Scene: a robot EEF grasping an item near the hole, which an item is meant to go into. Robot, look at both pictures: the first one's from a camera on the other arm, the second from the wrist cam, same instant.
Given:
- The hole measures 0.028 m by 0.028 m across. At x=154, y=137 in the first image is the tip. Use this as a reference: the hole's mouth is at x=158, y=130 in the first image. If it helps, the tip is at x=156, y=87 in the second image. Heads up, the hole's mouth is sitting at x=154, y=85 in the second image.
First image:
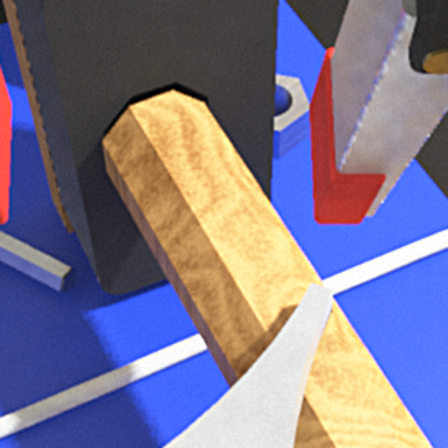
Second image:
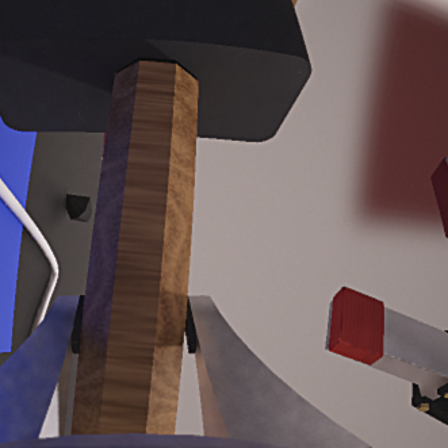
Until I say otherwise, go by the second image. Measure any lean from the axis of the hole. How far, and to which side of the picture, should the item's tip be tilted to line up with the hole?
3° to the left
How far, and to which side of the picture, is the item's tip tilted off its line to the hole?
3° to the right
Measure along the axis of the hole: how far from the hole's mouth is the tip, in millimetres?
2.4 mm
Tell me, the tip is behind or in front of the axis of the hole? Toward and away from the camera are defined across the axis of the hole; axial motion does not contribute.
in front
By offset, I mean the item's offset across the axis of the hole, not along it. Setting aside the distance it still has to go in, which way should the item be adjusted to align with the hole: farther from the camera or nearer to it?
Farther
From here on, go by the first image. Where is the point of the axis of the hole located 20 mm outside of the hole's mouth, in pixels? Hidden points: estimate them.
x=189, y=184
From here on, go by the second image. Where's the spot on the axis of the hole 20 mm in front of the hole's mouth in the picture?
x=153, y=132
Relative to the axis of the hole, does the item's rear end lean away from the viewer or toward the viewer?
away
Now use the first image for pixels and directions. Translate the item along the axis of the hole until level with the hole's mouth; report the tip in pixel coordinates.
x=151, y=131
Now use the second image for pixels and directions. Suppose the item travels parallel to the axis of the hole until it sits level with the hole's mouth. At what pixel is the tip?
x=156, y=82
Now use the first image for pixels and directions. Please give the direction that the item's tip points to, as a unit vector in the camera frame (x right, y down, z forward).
[-0.43, -0.78, 0.46]
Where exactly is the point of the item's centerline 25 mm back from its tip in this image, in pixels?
x=198, y=208
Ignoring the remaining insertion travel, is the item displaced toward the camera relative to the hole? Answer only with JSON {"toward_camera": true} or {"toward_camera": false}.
{"toward_camera": true}
